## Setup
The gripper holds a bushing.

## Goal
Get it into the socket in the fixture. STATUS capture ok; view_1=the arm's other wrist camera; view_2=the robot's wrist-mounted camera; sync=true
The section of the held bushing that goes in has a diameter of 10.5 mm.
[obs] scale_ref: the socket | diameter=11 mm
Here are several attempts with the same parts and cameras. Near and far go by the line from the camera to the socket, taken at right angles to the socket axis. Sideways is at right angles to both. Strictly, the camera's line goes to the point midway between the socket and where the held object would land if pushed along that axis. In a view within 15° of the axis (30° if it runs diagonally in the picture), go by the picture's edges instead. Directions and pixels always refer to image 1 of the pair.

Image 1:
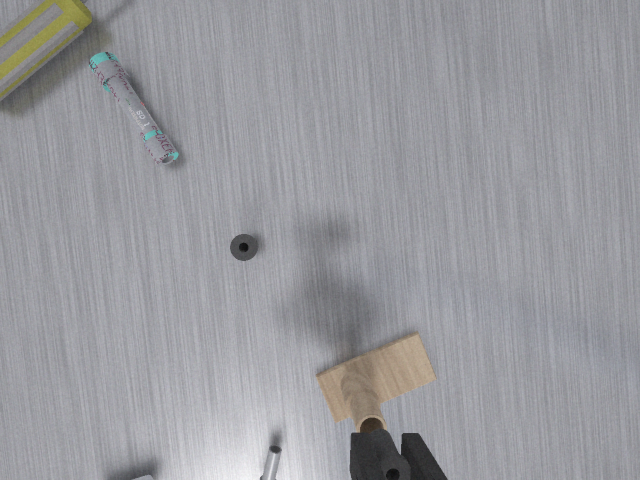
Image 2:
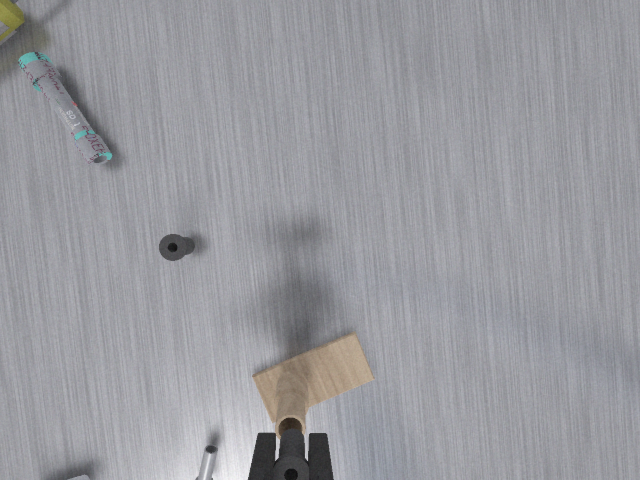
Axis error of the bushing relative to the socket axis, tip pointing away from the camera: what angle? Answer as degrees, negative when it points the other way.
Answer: 0.0
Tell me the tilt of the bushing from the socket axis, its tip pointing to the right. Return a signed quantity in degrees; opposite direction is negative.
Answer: 0.0
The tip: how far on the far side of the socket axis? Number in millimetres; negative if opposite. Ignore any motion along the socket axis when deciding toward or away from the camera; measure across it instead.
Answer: -0.6
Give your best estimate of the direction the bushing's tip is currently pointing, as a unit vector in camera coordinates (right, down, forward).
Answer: [-0.04, -0.03, 1.00]

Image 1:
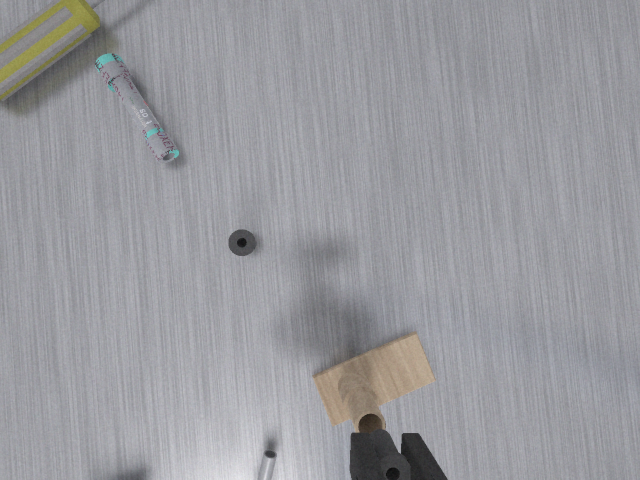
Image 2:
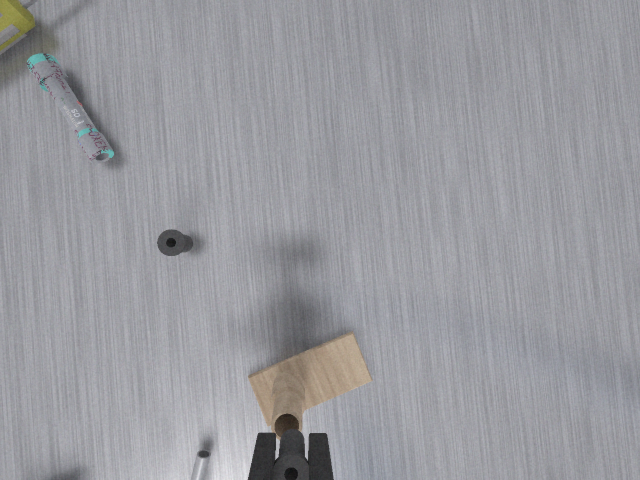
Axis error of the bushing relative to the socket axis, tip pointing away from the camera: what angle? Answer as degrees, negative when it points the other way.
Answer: -1.4
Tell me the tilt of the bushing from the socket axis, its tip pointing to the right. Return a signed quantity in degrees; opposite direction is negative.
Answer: 1.3
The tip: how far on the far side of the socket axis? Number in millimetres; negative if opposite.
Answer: 4.0
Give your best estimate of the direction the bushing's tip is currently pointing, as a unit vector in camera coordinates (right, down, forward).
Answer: [-0.04, 0.00, 1.00]
